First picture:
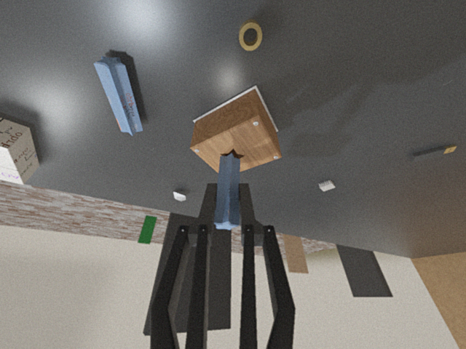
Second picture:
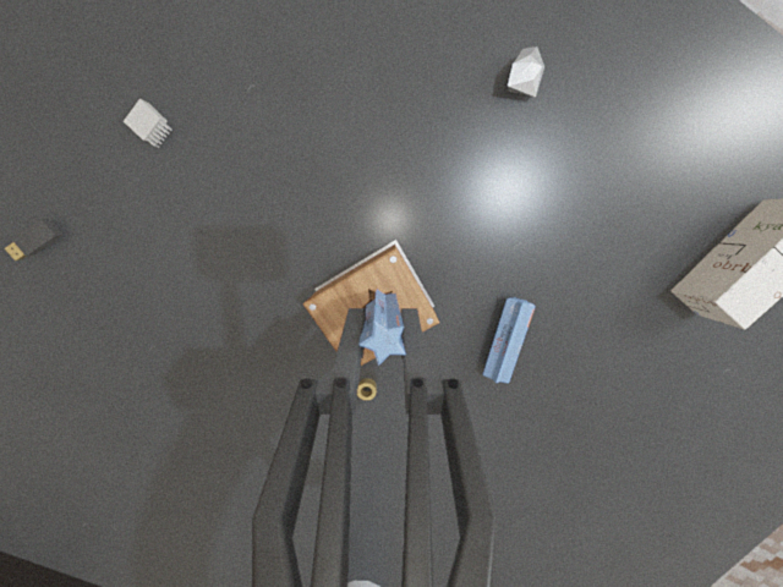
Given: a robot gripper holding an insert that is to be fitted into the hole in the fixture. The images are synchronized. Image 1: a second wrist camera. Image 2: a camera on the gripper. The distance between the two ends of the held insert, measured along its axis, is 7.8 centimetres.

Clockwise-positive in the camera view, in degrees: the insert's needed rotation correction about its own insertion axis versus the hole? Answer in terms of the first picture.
-8°

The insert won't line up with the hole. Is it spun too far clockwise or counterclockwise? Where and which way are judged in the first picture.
It's spun 8° too far clockwise.

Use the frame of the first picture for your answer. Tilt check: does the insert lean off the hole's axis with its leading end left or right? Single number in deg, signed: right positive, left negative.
2

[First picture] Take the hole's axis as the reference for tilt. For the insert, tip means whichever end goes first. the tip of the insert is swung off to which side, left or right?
right

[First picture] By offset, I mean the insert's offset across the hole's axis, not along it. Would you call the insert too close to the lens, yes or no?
No

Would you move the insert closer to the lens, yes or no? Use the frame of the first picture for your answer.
Yes

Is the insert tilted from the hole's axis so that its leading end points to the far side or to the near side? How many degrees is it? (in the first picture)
near side, 2 degrees

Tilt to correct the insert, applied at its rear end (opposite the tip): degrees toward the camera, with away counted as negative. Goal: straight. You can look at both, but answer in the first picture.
2°
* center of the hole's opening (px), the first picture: (232, 157)
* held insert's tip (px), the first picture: (229, 158)
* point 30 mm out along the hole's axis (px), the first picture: (232, 179)
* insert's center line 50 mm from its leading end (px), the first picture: (227, 198)
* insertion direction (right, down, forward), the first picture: [0.00, -0.81, 0.58]
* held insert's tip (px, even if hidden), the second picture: (383, 303)
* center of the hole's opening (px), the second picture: (379, 305)
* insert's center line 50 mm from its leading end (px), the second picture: (383, 324)
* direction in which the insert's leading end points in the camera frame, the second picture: [-0.03, -0.21, 0.98]
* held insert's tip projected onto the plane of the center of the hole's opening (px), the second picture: (383, 303)
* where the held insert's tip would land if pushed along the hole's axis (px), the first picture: (229, 158)

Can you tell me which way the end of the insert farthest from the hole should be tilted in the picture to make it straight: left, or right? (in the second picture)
Left

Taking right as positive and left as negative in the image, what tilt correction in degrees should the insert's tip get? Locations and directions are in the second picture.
2°
